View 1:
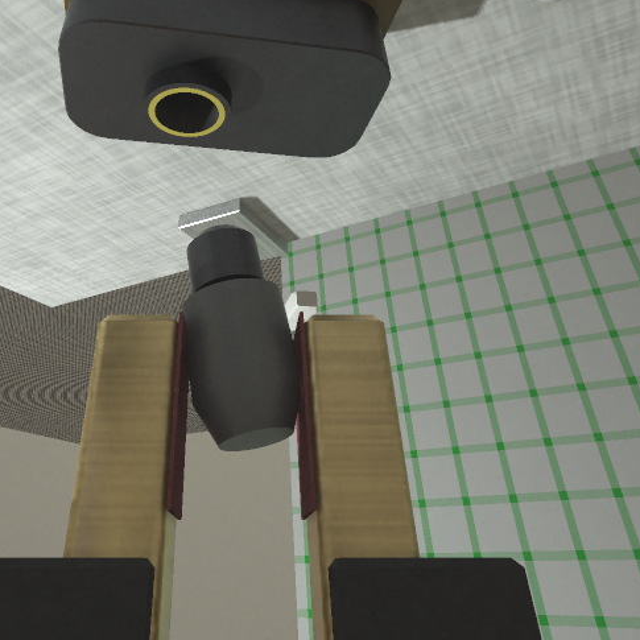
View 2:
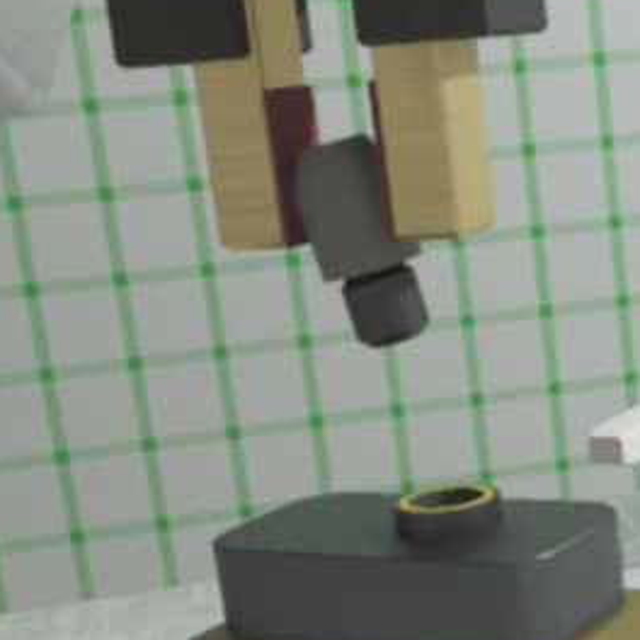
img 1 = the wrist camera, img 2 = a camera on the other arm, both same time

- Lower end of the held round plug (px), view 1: (219, 237)
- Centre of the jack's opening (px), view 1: (186, 113)
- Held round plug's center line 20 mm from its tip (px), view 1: (237, 334)
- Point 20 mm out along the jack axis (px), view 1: (181, 188)
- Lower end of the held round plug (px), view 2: (397, 340)
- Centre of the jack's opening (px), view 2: (446, 498)
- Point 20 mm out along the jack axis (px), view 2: (432, 392)
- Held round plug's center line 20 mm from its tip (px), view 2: (363, 235)
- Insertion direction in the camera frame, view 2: [0.09, 0.96, 0.26]
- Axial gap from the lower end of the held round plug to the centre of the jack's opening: 28.8 mm
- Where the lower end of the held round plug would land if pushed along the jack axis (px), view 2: (417, 491)
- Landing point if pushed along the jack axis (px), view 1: (222, 126)

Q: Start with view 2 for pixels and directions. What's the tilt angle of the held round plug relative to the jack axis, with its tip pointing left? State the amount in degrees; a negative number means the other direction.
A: -11

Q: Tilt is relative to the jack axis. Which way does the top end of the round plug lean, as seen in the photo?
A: Left

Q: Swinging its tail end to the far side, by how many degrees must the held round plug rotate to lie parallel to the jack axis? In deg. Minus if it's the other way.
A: -2

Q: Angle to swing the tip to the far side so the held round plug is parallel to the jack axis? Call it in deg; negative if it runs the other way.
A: 2

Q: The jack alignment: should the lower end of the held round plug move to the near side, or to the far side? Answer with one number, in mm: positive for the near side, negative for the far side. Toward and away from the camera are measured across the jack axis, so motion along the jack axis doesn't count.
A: 7.7

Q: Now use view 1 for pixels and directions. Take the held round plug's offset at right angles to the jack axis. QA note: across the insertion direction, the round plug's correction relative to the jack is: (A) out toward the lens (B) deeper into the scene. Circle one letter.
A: A

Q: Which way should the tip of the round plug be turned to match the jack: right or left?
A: Right

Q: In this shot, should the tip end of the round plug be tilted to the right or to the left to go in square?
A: It should be tilted to the right.
